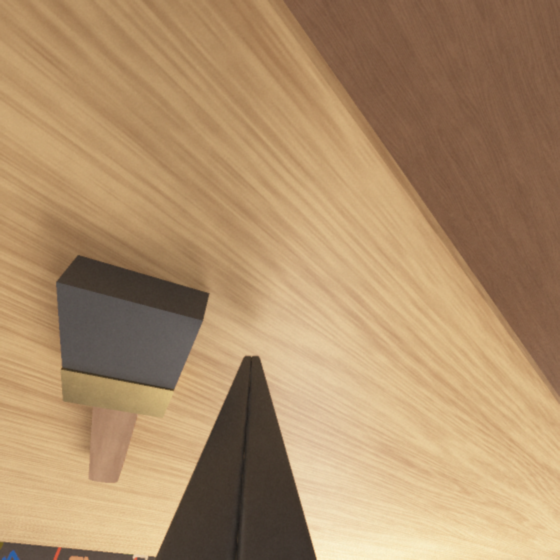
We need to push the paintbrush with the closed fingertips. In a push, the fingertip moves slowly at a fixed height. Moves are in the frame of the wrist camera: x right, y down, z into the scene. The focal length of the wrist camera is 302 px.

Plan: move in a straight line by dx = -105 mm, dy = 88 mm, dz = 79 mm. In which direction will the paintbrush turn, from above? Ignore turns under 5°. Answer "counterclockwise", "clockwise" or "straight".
clockwise

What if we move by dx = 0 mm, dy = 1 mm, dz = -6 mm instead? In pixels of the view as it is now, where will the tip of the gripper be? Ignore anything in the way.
(250, 364)

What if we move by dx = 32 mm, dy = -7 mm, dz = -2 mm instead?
(338, 338)
